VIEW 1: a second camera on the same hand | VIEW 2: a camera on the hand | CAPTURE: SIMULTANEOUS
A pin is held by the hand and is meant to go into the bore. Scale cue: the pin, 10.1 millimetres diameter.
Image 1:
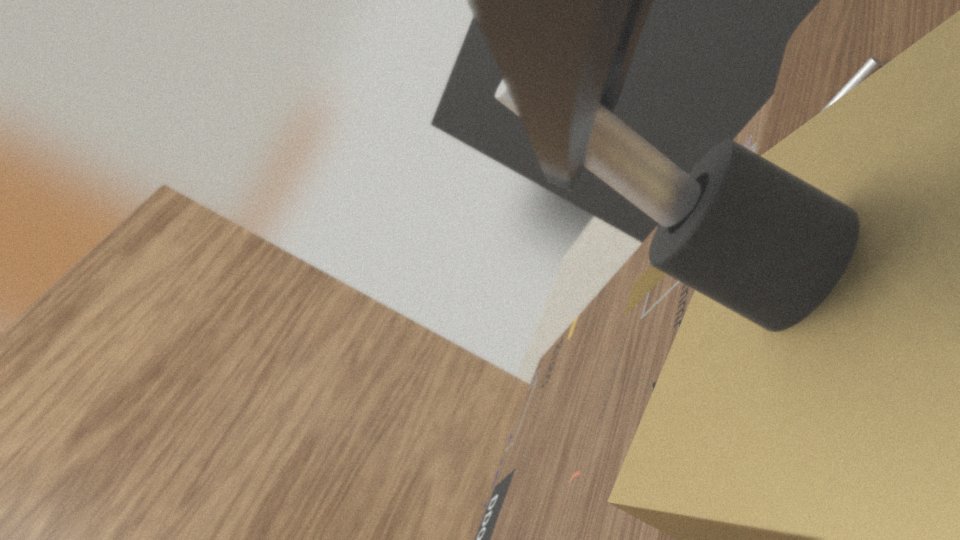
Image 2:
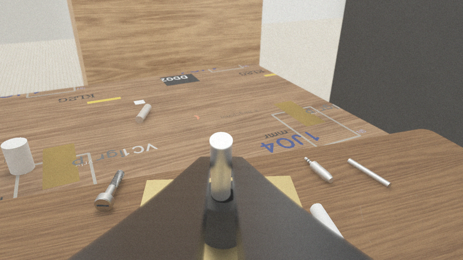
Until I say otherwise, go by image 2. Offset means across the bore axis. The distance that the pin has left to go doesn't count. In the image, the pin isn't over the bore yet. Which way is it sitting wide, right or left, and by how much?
Left, 1.4 mm
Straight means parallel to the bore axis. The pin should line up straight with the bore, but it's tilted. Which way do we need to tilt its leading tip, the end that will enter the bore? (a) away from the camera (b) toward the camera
b
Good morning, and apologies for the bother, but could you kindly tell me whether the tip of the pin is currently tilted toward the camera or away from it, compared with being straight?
Away
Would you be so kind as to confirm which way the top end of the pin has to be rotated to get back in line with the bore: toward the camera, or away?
Away
